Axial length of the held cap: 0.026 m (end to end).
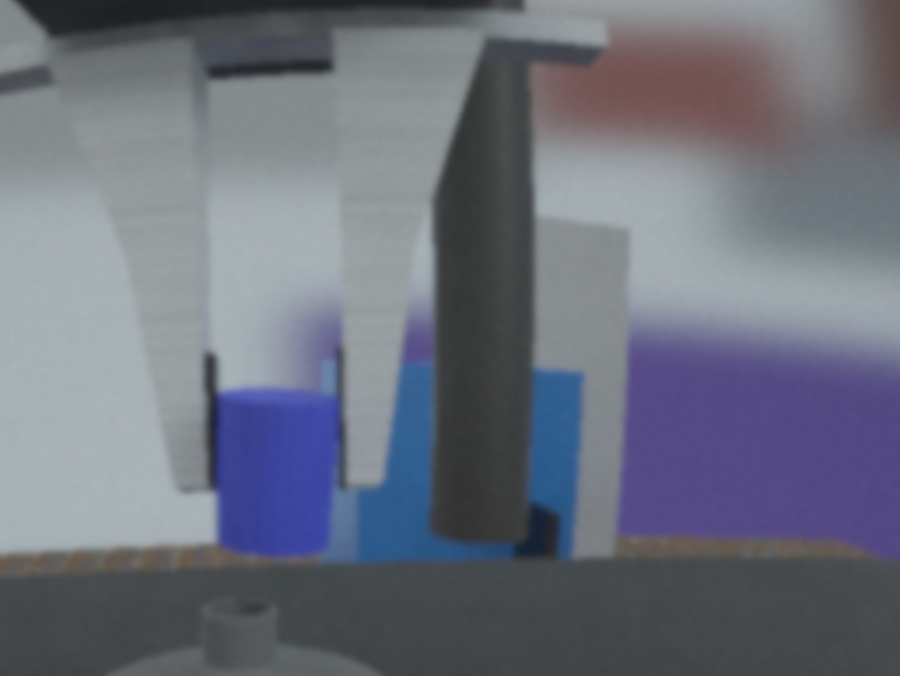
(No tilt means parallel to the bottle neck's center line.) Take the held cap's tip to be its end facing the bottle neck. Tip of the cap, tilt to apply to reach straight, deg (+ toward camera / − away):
5°
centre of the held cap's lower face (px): (272, 539)
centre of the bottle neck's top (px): (238, 608)
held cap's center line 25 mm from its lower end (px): (279, 398)
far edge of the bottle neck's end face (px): (239, 597)
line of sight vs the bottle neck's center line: 73°
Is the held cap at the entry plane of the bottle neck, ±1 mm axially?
no
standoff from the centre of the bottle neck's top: 13.1 mm
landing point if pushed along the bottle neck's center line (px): (272, 610)
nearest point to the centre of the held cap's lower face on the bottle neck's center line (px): (237, 538)
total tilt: 6°
